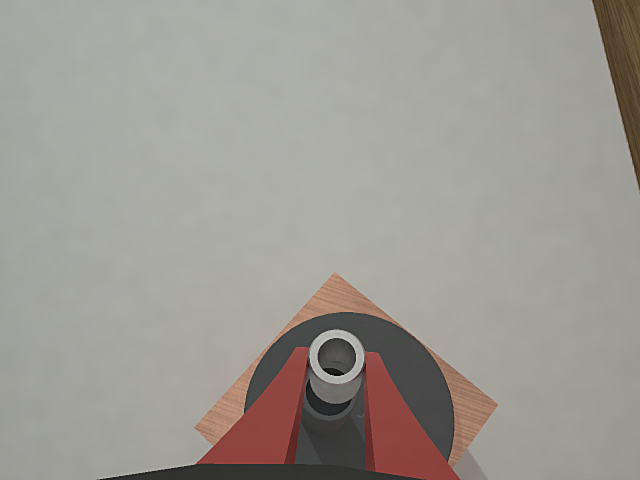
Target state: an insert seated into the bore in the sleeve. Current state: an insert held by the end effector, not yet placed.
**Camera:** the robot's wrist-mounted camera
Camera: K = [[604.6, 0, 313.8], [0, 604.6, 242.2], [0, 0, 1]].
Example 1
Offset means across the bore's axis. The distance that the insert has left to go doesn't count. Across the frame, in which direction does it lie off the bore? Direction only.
right
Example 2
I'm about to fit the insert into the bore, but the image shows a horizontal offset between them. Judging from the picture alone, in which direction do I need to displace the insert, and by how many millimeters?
Left, 0.7 mm.
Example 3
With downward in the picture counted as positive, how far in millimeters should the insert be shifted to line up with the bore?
+0.6 mm
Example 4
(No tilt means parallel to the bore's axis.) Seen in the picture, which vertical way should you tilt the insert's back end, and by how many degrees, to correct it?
Down, 4°
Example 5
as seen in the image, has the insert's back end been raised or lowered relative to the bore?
it's been raised.
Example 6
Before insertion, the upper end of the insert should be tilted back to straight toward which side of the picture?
Right
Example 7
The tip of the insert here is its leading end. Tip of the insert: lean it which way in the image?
Left
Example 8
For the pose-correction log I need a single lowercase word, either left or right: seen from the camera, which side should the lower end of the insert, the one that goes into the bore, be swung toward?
left
